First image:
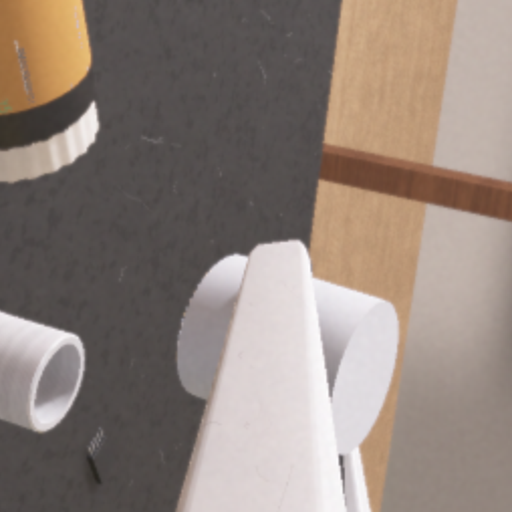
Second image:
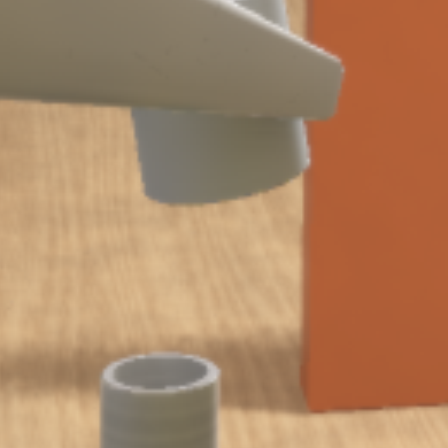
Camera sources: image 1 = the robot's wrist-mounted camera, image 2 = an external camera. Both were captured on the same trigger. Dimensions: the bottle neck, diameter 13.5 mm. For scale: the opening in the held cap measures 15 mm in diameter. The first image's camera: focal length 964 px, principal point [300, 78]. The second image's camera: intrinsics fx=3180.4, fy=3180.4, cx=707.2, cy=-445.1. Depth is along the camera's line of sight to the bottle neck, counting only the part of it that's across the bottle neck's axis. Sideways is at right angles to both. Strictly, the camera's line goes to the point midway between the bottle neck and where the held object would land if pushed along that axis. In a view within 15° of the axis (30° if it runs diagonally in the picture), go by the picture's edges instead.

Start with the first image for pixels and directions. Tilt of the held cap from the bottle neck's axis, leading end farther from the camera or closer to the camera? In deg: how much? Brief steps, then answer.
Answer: If it were straight, the held cap would be seen about 70° from end-on
It's seen about 61° from end-on
Its tail end leans 70 - 61 = 9° closer to the camera, so its leading end points farther from the camera
=> 9 degrees farther
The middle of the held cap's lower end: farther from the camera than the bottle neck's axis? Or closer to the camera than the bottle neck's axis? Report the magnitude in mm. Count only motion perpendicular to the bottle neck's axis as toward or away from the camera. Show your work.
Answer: The first image: leading end at [218, 324], bottle neck at [58, 383]
The second image: leading end at [227, 177], bottle neck at [159, 372]
Let g be the gap along the axis, d the offset away from the first image's camera, and s the offset downward in the first image
s ≈ -13.6 mm
In the first image it looks 17.8 mm out along the axis: 0.89 g + 0.46 d + 0.02 s = 17.8
In the second image it looks 7.7 mm across the axis (right is positive): 0.9 d - 0.43 s = 7.7
Solving: g = 19.2 mm, d = 2.1 mm
=> 2.1 mm farther
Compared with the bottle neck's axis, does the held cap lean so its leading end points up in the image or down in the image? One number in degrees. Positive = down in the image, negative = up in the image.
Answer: -4
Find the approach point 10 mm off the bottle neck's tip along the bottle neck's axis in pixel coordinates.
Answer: [120, 403]
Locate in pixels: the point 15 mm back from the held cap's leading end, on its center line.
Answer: [311, 357]
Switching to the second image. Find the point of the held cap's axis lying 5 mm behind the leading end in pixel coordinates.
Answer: [220, 137]
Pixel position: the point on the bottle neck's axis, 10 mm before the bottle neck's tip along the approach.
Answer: [160, 287]
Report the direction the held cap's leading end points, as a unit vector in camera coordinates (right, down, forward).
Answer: [0.14, 0.98, 0.11]
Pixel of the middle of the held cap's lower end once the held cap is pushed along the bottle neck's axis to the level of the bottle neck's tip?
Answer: [225, 337]
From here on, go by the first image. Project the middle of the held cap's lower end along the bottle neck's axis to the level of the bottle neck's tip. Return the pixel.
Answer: [97, 290]
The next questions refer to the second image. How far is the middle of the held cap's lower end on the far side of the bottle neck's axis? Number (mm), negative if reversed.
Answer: 11.5
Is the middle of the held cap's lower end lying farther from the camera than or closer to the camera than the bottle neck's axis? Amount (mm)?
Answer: 11.5 mm farther
